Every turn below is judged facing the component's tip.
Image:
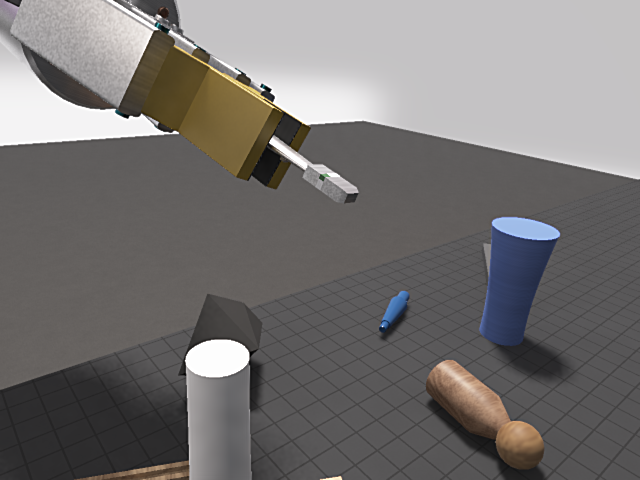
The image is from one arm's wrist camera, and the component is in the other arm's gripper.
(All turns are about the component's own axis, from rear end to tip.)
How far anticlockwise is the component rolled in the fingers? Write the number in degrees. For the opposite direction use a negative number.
+15
